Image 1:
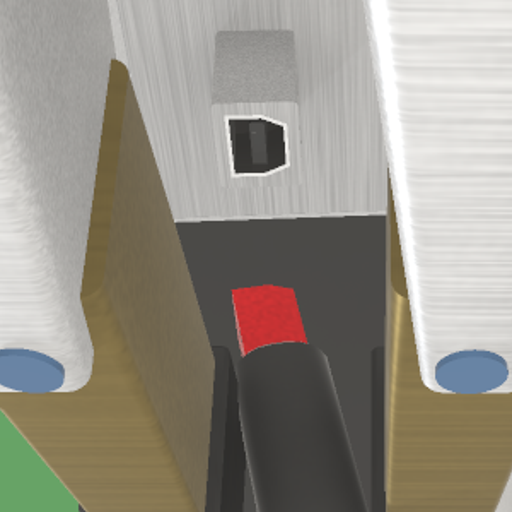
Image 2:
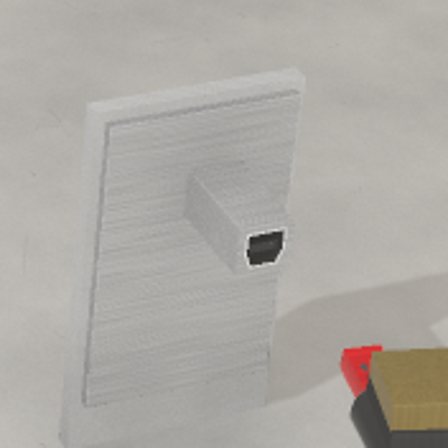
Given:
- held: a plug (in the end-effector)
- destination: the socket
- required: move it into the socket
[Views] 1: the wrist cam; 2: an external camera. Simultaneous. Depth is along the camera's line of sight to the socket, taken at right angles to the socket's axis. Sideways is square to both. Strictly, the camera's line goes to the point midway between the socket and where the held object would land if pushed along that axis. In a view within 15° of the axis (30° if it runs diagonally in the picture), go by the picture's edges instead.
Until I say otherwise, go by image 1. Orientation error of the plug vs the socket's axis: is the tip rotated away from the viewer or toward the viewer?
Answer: Toward
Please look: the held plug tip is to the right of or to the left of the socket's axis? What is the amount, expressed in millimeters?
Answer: 1 mm right
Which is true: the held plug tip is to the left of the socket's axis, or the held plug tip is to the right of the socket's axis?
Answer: Right
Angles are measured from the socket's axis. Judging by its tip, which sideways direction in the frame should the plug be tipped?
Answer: Right
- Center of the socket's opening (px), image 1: [258, 146]
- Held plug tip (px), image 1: [264, 309]
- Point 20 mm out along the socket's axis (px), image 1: [258, 222]
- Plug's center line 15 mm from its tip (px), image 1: [285, 400]
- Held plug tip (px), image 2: [358, 359]
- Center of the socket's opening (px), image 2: [264, 248]
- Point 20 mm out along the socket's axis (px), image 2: [311, 302]
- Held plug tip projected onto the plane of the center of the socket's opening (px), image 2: [264, 251]
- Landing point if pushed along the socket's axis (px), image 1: [263, 146]
